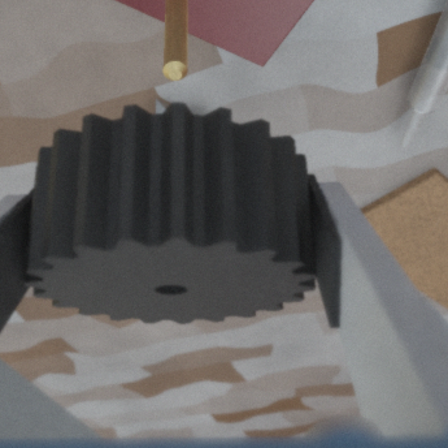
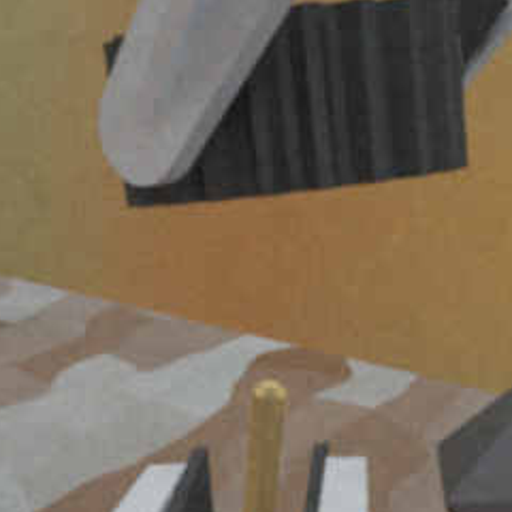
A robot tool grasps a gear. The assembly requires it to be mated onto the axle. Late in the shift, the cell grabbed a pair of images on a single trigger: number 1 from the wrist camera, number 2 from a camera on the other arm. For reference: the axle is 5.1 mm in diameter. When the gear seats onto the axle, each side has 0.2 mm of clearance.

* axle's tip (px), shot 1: (175, 74)
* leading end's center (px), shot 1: (172, 176)
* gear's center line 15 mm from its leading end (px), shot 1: (171, 258)
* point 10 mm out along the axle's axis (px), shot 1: (174, 107)
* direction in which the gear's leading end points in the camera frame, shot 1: [0.00, -0.92, 0.40]
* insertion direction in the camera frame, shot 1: [0.00, -0.78, 0.63]
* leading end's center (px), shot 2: (296, 186)
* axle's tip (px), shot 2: (270, 384)
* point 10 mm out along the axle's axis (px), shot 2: (275, 320)
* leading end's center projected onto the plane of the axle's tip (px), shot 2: (278, 387)
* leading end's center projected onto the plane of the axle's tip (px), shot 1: (174, 68)

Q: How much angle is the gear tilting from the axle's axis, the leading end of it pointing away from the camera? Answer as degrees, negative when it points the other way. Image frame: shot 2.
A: -11

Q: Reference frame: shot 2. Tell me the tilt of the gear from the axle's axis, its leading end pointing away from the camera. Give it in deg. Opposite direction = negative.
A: -11

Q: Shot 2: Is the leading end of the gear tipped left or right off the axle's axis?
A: right

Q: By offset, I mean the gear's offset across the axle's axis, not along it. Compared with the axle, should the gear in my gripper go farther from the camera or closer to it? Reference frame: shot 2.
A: It should go farther from the camera.

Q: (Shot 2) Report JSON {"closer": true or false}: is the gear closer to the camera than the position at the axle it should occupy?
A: {"closer": true}

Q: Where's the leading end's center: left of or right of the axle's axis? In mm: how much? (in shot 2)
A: 1 mm right
